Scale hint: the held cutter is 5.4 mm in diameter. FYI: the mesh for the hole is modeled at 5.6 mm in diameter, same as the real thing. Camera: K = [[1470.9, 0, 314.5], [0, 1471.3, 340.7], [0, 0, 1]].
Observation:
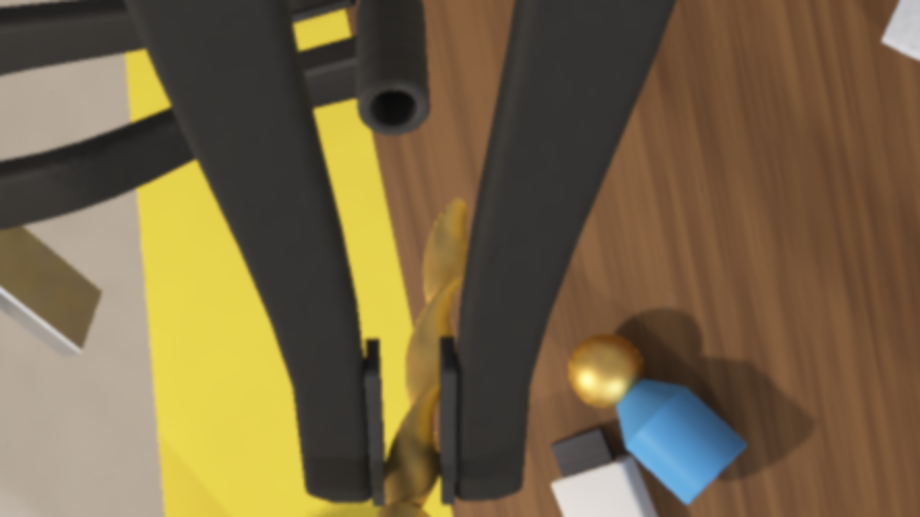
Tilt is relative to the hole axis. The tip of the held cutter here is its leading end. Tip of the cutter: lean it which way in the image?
Left
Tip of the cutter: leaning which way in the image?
Right
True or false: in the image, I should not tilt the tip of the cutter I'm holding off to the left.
False
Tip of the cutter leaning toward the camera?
Yes
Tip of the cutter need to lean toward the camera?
No
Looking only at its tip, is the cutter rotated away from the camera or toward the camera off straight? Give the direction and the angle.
Toward the camera, 2°
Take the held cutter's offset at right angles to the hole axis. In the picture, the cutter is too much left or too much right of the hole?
Too much right
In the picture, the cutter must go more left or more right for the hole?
More left
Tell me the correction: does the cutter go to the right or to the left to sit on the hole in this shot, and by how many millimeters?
To the left, 6.5 millimeters
